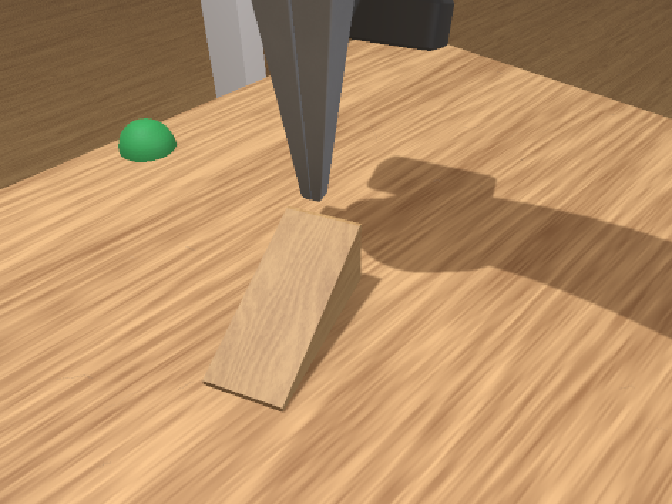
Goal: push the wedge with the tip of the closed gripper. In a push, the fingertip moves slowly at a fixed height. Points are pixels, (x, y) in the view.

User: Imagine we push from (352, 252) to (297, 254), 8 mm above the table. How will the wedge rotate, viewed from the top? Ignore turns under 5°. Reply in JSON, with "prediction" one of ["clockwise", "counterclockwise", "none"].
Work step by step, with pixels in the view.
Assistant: In the view, it goes mostly left.
The center of mass is at (298, 291). Projected to the push's height, it's at (299, 298).
The push's line passes above the center of mass.
Pushing left, above the center of mass, turns it counterclockwise.
Answer: {"prediction": "counterclockwise"}
